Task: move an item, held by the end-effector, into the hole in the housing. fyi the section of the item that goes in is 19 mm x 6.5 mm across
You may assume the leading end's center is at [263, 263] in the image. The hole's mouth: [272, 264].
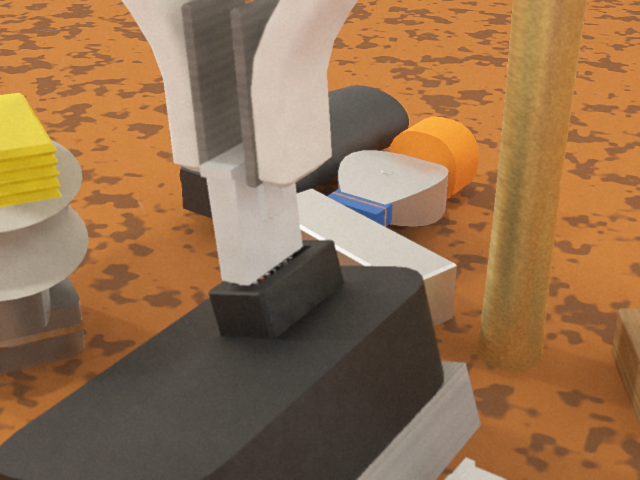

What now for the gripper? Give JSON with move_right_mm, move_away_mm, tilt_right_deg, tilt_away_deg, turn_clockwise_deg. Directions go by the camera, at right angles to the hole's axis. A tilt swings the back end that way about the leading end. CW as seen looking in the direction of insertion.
{"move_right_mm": 1.6, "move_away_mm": 1.7, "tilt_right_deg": -7, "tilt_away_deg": 6, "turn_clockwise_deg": 0}
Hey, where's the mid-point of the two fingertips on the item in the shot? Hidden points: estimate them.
[253, 168]
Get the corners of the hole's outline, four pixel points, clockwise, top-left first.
[230, 284], [286, 245], [312, 245], [257, 285]
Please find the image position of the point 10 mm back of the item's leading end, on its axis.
[257, 216]
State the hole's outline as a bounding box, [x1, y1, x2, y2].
[230, 245, 312, 285]
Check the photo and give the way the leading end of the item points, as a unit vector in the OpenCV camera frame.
[0.10, 0.91, 0.40]
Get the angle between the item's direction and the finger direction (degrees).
3
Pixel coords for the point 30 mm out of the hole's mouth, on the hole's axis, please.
[233, 118]
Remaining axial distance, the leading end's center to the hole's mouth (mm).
1 mm
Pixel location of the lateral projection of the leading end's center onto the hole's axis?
[270, 258]
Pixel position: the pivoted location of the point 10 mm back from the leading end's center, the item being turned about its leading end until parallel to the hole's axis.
[250, 215]
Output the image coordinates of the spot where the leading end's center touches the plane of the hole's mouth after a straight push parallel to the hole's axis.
[265, 269]
